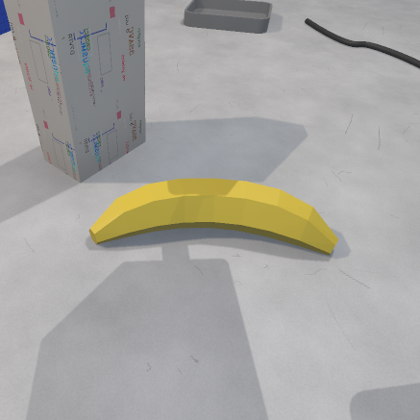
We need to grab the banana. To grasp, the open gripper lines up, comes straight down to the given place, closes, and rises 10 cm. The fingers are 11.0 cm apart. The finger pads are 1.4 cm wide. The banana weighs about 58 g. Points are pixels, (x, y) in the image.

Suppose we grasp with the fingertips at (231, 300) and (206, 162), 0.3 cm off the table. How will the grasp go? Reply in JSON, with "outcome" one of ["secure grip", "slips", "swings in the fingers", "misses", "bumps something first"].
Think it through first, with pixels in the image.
Way in: clear.
The fingers overlap it by 2.3 cm from their tips.
Width at the pads: 3.0 cm
Once gripped, the pads press on it head-on.
Weight: about 58 g
Center of mass: (211, 210), 0.6 cm horizontally from the middle of where it's gripped
The pads can hold that.
Answer: {"outcome": "secure grip"}
